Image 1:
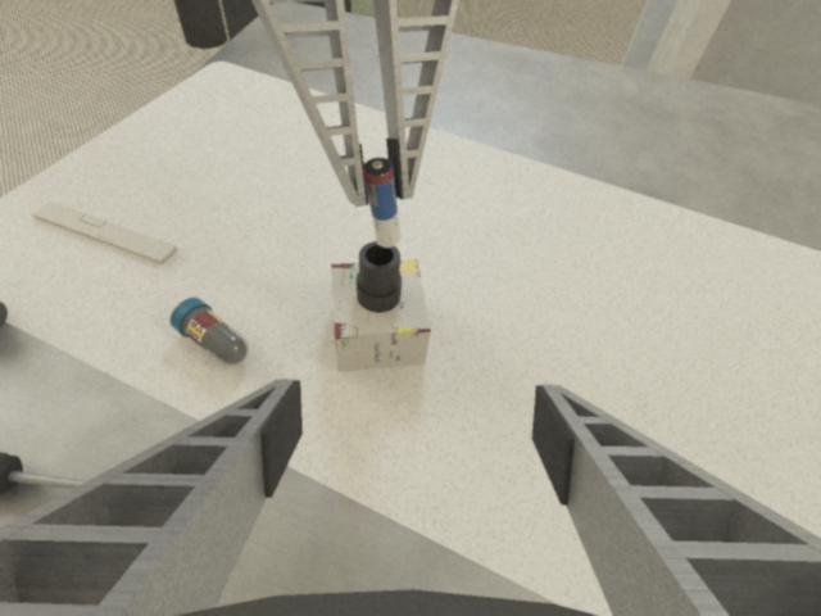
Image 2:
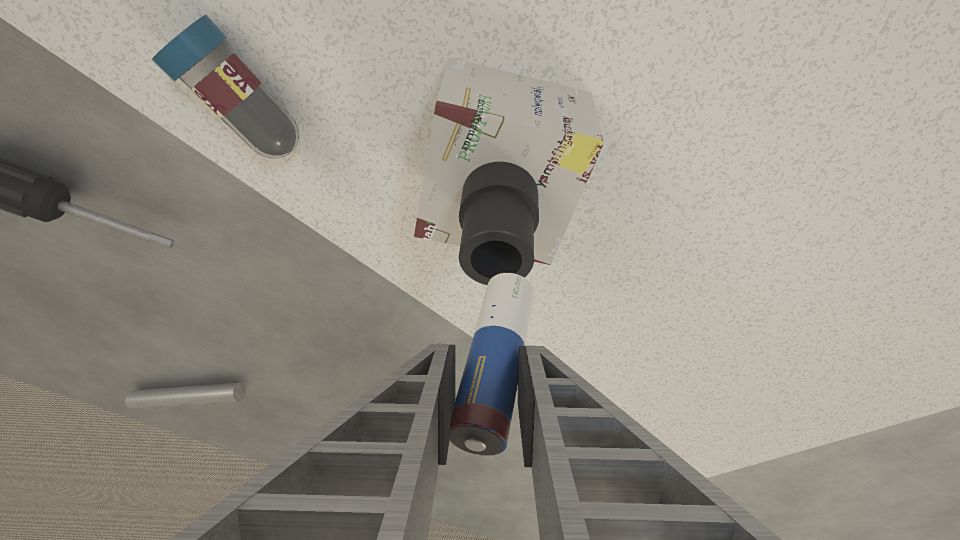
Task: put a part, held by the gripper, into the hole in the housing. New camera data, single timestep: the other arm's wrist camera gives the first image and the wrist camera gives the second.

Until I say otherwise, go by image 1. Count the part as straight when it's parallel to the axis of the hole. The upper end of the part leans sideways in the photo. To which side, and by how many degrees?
Left, 8°
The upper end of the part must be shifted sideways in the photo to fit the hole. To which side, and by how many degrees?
Right, 8°
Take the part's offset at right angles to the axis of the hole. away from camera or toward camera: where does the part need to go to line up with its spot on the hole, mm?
toward camera, 1.5 mm
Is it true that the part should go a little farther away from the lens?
No
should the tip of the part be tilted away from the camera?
no
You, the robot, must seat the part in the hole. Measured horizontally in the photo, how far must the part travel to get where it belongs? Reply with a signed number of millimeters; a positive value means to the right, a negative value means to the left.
-4.7 mm
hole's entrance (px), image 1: (379, 255)
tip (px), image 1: (388, 237)
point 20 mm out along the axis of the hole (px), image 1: (380, 229)
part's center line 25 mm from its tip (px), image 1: (383, 204)
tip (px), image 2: (510, 289)
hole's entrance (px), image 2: (496, 260)
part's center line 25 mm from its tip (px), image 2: (495, 355)
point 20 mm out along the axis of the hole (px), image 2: (493, 306)
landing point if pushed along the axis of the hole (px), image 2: (511, 261)
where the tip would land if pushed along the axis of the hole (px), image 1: (387, 253)
